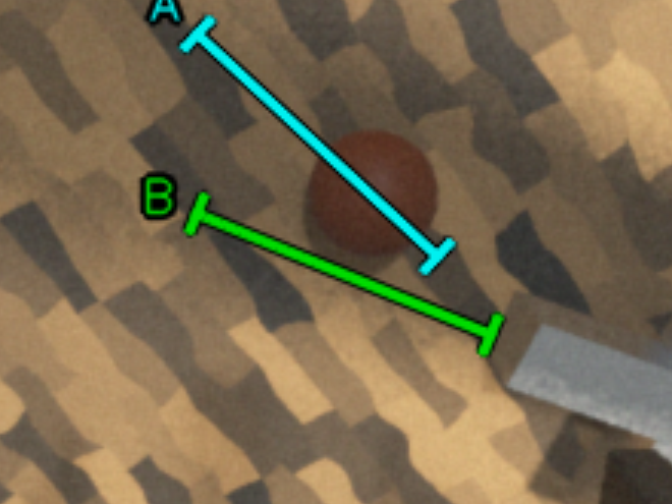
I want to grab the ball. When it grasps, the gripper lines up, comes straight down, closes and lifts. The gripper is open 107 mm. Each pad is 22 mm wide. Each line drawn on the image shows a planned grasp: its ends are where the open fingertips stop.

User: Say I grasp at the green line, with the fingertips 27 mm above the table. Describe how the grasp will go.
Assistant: A finger catches its edge, and pushes it aside.
